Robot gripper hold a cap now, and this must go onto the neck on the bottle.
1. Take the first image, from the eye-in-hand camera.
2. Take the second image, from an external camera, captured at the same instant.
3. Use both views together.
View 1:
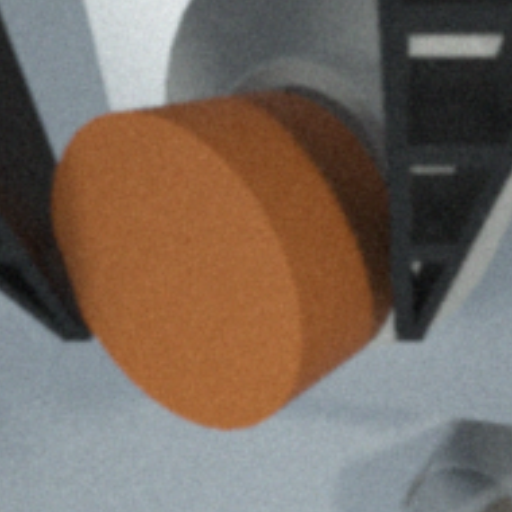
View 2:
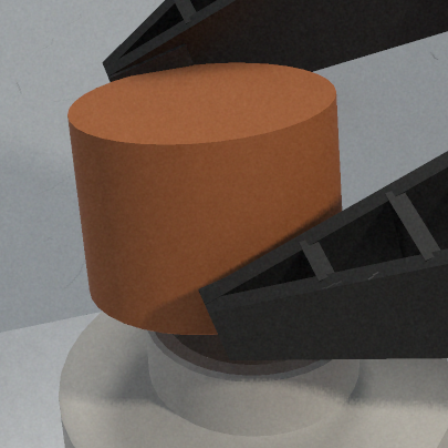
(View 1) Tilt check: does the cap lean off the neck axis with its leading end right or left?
right

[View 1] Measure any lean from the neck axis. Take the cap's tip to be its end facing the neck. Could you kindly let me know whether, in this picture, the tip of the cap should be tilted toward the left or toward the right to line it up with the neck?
The tip should be tilted toward the left.

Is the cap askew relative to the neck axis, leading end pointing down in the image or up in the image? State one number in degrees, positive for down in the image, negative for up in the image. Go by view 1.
1.2

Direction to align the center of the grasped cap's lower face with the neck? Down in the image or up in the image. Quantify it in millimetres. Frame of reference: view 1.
6.1 mm up

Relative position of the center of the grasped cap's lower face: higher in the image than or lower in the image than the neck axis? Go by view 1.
lower
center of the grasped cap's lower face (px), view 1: [293, 241]
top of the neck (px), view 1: [305, 191]
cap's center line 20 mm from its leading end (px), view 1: [220, 273]
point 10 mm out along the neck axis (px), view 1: [284, 205]
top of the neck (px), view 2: [252, 306]
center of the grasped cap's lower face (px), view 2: [216, 276]
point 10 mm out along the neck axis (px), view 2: [251, 258]
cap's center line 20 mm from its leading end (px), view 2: [206, 162]
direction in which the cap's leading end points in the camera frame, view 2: [0.09, 0.93, 0.34]
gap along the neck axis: 7.8 mm
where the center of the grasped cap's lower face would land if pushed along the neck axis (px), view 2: [218, 313]
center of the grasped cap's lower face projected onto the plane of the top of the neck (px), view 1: [308, 229]

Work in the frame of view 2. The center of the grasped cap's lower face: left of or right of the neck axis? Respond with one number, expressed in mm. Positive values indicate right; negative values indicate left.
-5.8

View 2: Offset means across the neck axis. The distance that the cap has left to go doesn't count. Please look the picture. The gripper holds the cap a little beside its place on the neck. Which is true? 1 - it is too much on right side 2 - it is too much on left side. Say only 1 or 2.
2

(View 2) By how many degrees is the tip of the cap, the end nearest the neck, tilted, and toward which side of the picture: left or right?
2.7° to the right
